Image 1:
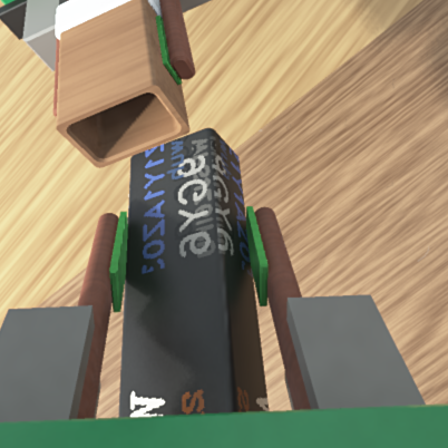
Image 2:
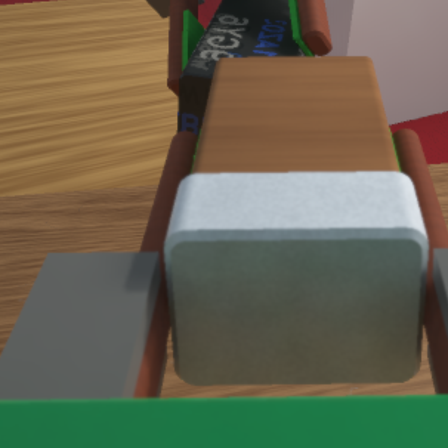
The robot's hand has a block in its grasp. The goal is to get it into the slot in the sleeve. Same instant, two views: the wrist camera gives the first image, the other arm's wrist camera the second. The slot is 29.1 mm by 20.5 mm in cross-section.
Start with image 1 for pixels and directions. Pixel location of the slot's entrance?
(125, 129)
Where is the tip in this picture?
(185, 157)
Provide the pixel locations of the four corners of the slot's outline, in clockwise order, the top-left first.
(65, 128), (152, 92), (181, 130), (100, 162)
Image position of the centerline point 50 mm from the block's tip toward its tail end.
(191, 335)
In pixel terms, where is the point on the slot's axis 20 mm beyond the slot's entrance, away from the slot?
(129, 183)
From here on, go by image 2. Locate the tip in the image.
(233, 114)
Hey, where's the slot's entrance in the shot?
(294, 108)
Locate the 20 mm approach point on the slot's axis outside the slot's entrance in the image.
(294, 68)
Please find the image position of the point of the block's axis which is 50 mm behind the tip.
(264, 30)
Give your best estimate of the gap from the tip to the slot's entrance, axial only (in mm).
11.9 mm
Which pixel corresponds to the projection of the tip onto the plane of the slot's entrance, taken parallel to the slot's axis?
(229, 142)
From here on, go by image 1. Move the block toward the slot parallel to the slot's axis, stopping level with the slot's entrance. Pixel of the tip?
(179, 126)
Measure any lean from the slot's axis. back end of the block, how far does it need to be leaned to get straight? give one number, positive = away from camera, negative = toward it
-2°
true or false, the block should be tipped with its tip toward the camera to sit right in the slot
false
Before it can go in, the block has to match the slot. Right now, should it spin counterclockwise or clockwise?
clockwise
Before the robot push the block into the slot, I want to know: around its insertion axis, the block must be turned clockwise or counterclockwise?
Clockwise
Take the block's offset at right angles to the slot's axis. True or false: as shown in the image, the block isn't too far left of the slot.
True
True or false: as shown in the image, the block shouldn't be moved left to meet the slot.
False
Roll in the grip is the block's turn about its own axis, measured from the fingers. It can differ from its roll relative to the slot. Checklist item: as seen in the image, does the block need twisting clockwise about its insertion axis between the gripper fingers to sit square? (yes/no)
Yes
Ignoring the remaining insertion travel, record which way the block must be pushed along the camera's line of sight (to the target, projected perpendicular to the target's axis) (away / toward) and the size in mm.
Toward, 2.1 mm
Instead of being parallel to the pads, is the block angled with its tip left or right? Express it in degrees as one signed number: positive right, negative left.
0
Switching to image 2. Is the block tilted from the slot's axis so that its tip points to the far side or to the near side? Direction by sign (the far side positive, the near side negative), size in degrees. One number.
1
